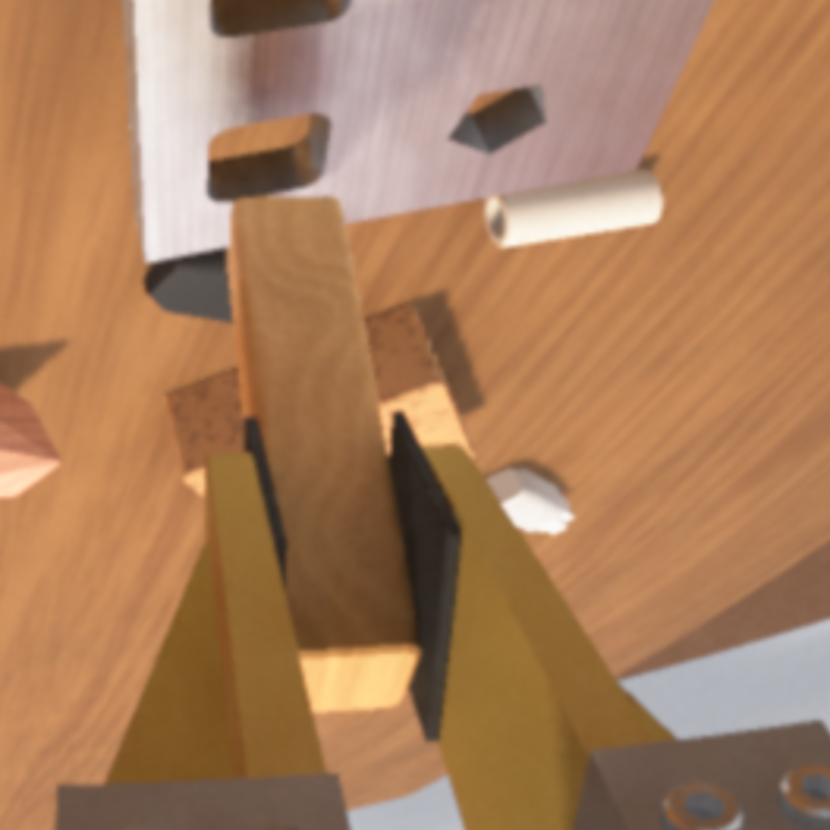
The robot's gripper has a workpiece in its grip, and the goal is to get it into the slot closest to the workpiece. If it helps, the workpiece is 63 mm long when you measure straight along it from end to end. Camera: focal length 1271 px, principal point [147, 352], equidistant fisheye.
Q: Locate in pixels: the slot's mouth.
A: [268, 159]
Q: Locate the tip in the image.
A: [283, 233]
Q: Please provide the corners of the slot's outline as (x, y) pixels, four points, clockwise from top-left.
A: [208, 131], [334, 109], [322, 185], [205, 207]
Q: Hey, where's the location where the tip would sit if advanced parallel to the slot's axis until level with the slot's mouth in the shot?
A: [261, 167]
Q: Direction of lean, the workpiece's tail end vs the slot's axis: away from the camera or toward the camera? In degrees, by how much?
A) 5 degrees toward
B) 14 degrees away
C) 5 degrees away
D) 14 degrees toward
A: D
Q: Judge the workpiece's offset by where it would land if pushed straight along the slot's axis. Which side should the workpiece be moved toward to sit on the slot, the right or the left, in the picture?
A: right
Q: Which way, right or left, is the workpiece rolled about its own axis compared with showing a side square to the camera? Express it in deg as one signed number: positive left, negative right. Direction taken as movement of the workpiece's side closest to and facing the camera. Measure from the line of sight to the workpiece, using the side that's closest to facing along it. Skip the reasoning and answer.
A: -10
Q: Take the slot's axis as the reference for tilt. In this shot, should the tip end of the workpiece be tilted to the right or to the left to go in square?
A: It should be tilted to the left.
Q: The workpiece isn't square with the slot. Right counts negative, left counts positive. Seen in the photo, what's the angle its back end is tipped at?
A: 7°
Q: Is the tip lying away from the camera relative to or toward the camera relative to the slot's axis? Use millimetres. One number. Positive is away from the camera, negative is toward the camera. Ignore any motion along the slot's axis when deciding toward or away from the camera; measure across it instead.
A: 1
